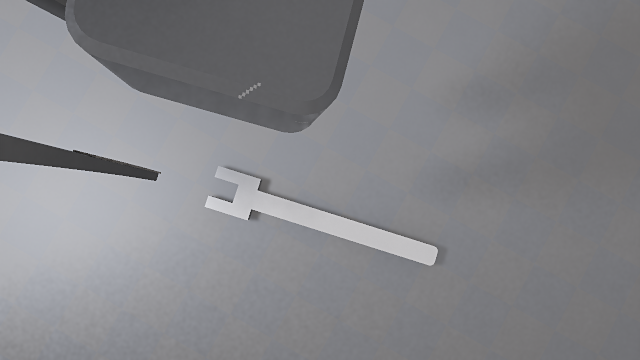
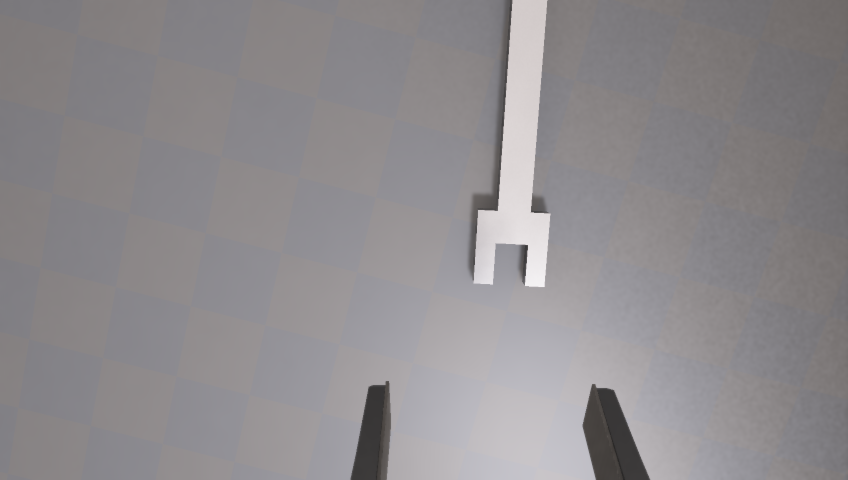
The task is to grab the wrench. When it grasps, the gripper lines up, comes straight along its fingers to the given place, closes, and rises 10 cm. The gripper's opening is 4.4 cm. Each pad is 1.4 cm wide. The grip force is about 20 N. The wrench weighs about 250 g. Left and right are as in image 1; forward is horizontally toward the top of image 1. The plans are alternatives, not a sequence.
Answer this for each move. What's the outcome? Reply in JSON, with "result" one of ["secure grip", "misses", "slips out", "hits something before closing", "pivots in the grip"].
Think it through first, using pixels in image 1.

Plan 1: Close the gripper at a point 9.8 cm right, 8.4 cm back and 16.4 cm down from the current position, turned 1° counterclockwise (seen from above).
Open fingertips: [345, 290] and [358, 237]
Their height above the table: 0.2 cm
Way in: a finger hits the wrench at [346, 234].
Answer: {"result": "hits something before closing"}

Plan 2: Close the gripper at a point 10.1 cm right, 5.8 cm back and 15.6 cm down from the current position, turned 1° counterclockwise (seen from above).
Open fingertips: [350, 258] and [362, 205]
Their height above the table: 1.0 cm
Way in: clear.
The fingers overlap it by 0.2 cm from their tips.
Width at the pads: 1.5 cm
Once gripped, the pads press on it about 5° from head-on.
Weight: about 250 g
Center of mass: [312, 218]
The pads can hold that.
Answer: {"result": "secure grip"}
